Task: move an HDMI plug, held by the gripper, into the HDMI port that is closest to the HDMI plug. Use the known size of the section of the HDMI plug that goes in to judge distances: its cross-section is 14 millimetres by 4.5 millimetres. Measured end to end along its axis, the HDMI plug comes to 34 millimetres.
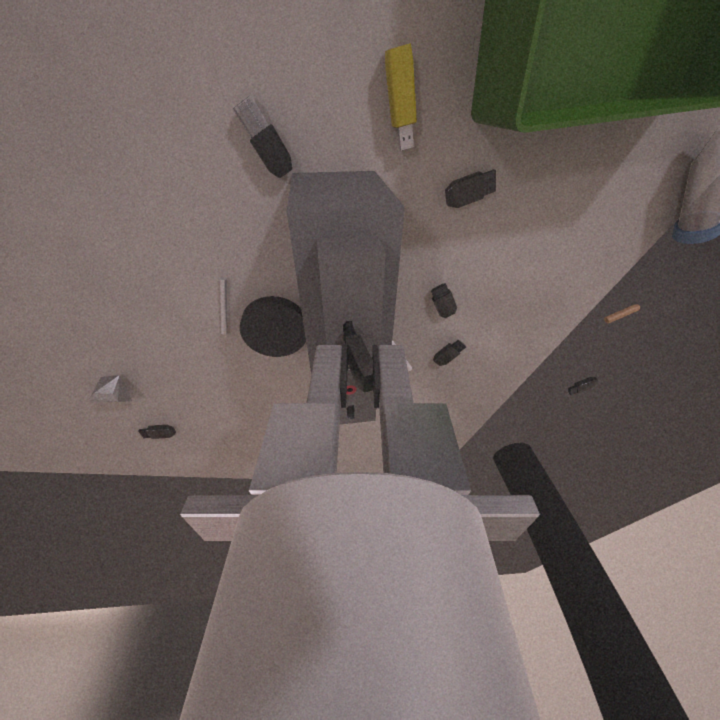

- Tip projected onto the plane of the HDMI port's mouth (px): (348, 335)

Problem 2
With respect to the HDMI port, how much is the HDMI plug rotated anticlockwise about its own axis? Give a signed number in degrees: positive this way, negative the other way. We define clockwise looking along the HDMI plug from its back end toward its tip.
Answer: 0

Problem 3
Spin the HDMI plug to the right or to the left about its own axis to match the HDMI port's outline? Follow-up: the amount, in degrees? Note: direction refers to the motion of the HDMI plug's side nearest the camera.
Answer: 0 deg
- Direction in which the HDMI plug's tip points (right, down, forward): [-0.29, -0.66, 0.69]
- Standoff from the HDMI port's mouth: 2 mm
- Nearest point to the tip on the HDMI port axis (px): (348, 334)

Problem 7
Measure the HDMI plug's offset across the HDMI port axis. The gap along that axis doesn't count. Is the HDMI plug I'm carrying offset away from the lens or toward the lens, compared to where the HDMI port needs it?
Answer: It's offset away from the lens.

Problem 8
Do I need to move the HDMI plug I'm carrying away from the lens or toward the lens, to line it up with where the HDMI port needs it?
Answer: I need to move it toward the lens.

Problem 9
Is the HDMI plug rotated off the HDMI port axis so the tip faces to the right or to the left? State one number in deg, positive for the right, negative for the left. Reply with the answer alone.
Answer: -9

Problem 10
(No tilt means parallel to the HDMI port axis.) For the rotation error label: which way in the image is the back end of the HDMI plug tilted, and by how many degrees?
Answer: Right, 9°
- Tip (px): (348, 337)
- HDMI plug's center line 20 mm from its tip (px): (359, 362)

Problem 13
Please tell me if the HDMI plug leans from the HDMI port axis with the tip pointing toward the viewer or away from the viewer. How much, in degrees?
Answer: 2 deg toward

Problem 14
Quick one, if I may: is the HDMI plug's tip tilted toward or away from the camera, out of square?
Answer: Toward
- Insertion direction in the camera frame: [-0.13, -0.67, 0.73]
